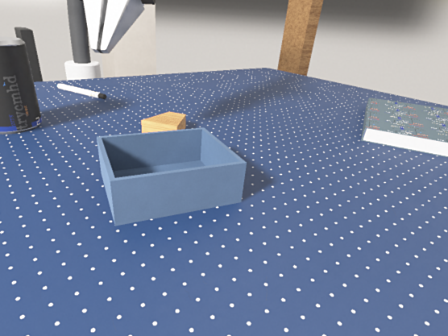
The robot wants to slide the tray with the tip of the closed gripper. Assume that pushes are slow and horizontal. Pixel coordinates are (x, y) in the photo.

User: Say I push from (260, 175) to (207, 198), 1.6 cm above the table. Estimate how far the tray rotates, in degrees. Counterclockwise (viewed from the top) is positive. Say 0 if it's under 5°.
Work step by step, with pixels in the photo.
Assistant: In the photo, it goes mostly left.
The center of mass is at (167, 173).
The push's line passes below the center of mass.
Pushing left, below the center of mass, turns it clockwise.
Answer: -26
